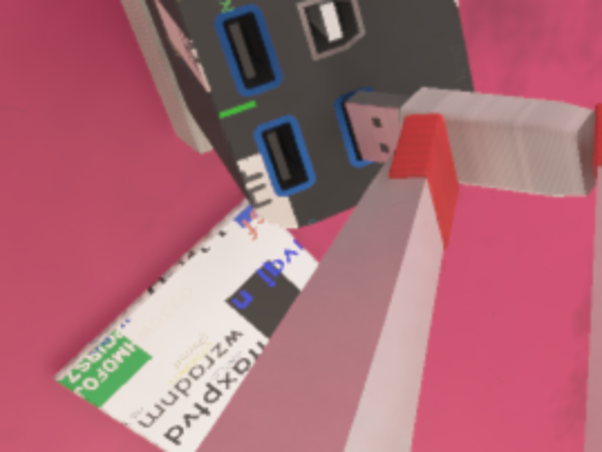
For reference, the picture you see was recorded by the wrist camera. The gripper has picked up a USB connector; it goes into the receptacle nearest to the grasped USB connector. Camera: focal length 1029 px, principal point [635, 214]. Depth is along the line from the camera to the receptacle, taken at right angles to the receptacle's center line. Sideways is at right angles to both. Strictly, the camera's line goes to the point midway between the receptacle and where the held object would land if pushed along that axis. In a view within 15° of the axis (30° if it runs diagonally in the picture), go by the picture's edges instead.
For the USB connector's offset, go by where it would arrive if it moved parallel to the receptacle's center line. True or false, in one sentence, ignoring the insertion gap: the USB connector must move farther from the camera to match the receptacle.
True, it must move farther from the camera.
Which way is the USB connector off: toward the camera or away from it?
Toward the camera, 1.6 mm.
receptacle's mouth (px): [362, 127]
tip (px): [360, 125]
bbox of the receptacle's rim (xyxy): [339, 92, 383, 162]
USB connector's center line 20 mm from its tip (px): [458, 137]
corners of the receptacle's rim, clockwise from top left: [339, 102], [367, 92], [383, 151], [357, 162]
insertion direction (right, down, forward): [-0.56, -0.47, 0.68]
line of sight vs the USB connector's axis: 54 degrees
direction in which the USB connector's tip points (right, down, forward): [-0.93, -0.13, 0.35]
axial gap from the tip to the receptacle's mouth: 1.5 mm
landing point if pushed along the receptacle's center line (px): [357, 121]
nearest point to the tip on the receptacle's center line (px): [365, 131]
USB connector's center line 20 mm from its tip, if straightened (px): [406, 175]
